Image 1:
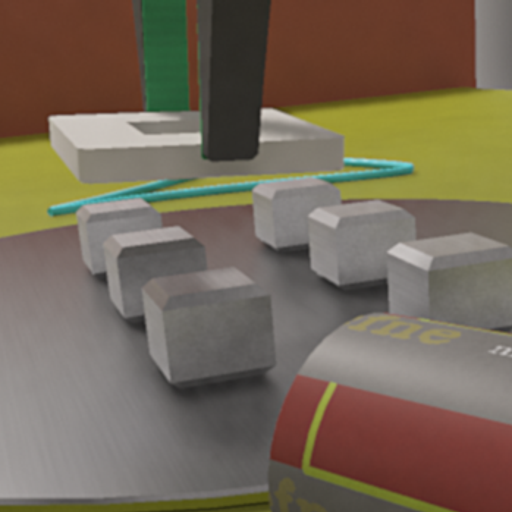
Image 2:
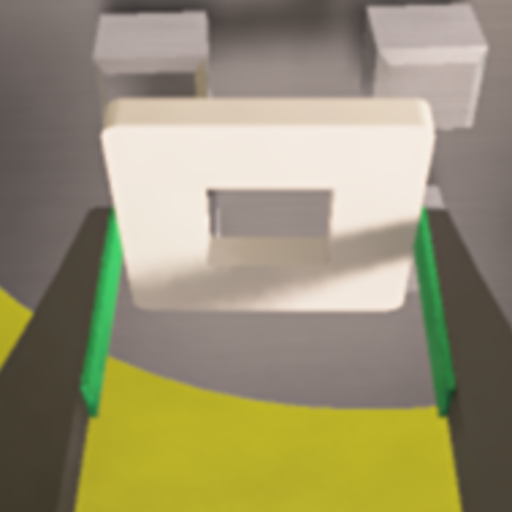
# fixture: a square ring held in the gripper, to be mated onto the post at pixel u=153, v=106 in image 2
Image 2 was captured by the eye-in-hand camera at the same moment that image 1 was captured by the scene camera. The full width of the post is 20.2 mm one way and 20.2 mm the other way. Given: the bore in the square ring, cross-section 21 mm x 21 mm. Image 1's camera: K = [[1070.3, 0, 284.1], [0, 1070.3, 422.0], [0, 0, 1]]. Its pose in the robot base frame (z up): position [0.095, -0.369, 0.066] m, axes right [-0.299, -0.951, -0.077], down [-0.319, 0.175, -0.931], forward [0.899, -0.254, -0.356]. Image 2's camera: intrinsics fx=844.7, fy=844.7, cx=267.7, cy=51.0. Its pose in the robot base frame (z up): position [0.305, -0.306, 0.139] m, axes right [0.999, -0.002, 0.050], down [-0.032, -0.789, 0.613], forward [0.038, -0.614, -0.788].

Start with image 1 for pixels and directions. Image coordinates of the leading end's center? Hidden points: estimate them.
[188, 157]
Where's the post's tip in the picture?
[202, 280]
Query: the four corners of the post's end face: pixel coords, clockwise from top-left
[152, 278], [233, 266], [256, 283], [169, 296]
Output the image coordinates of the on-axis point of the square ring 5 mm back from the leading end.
[187, 131]
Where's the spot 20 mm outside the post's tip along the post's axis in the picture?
[191, 173]
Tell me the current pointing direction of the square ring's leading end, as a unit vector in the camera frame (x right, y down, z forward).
[0.00, 0.92, 0.38]
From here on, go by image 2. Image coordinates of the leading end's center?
[268, 199]
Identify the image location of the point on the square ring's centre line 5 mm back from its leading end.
[268, 223]
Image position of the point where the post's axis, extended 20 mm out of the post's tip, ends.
[146, 186]
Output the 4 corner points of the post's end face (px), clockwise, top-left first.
[104, 74], [194, 71], [199, 136], [114, 139]
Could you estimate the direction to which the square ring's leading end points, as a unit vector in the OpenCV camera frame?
[0.00, -0.66, 0.75]
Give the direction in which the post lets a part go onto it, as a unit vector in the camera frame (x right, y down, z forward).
[-0.05, -0.61, 0.79]
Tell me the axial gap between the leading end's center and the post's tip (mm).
20.4
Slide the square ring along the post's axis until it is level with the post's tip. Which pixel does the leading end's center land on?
[262, 118]
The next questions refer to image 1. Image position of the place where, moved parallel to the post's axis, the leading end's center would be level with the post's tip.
[199, 258]
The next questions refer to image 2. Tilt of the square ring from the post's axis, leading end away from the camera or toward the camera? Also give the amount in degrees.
4 degrees toward
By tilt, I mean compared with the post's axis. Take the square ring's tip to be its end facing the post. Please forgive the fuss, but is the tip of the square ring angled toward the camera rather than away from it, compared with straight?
Yes
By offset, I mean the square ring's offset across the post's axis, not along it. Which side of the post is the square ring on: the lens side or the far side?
the far side
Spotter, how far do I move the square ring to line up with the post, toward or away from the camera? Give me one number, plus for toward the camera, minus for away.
+3.0 mm
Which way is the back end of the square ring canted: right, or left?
It's canted left.
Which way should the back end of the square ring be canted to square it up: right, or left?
It should be canted right.
